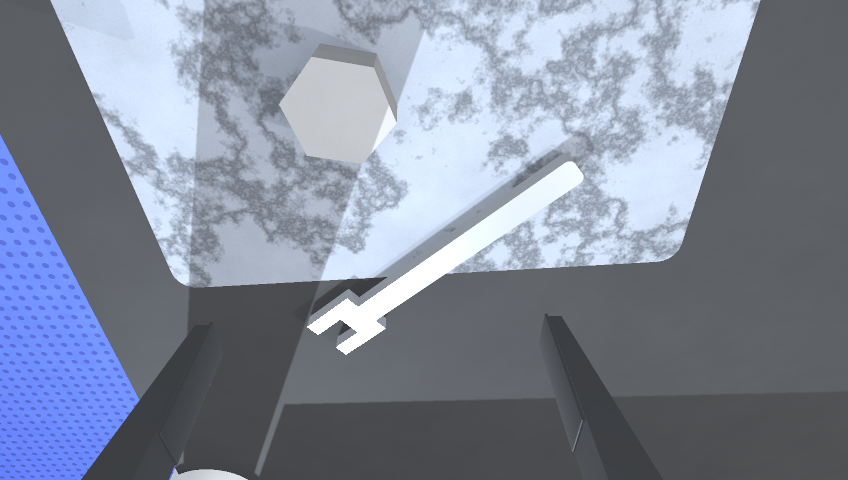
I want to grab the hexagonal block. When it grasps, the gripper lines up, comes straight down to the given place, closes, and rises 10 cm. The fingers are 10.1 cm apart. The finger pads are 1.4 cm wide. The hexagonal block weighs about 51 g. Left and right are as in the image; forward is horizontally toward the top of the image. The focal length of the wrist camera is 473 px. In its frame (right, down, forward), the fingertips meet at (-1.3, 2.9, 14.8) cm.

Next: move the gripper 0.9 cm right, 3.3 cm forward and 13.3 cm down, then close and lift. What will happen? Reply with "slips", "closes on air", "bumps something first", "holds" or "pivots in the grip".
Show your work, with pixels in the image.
Open fingertips: (305, 96) and (505, 93)
Their height above the table: 1.3 cm
Way in: a finger hits the hexagonal block at (301, 118).
Answer: bumps something first
